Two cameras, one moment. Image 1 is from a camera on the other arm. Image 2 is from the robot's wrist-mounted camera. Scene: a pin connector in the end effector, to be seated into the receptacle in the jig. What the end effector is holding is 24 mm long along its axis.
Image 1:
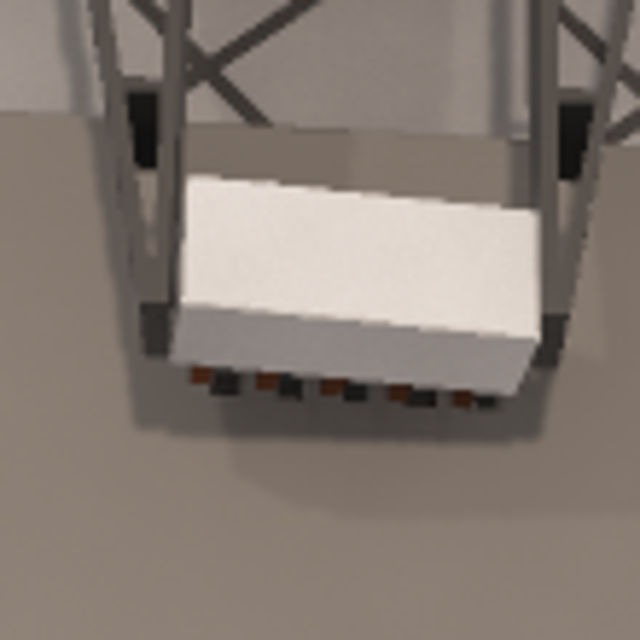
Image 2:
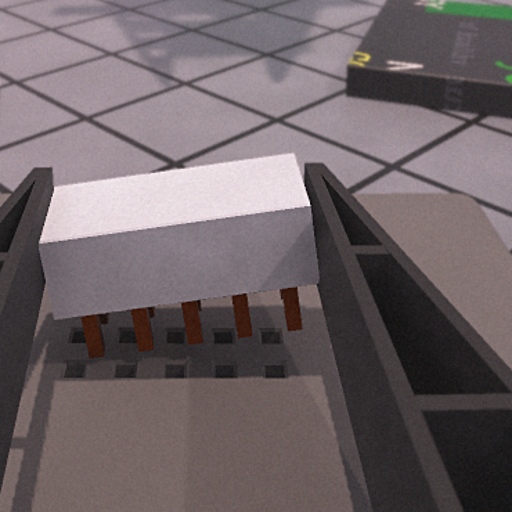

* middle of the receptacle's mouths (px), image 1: (357, 360)
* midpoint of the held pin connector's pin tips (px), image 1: (331, 358)
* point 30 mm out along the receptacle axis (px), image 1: (365, 226)
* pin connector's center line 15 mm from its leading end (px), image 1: (351, 295)
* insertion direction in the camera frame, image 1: [0.00, 0.40, 0.92]
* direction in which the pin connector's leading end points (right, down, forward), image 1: [-0.13, 0.38, 0.91]
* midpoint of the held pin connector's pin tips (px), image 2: (194, 322)
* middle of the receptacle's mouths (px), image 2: (175, 351)
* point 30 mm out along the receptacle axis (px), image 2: (172, 186)
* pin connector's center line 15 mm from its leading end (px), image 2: (181, 243)
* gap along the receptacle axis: 4 mm
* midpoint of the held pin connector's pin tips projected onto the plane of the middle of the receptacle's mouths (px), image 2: (195, 342)
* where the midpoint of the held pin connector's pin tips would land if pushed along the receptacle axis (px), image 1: (330, 374)
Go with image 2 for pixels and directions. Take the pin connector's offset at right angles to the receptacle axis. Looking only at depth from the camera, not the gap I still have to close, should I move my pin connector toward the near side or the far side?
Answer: Toward the near side.
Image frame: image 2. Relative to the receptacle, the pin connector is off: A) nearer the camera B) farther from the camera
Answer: B
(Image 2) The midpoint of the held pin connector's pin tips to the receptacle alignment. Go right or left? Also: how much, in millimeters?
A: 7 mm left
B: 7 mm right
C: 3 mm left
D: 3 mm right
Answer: C
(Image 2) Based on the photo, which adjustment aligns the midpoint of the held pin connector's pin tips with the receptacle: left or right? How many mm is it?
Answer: 3 mm left
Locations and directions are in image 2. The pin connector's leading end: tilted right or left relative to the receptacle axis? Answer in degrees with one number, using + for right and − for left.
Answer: 8
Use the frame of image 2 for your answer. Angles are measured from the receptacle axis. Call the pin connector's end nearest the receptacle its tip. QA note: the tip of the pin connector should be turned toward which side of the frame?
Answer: Left
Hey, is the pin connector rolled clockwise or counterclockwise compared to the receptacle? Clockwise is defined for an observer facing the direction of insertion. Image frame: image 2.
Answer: counterclockwise
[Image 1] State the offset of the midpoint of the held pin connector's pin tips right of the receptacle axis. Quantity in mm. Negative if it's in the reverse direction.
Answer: -3
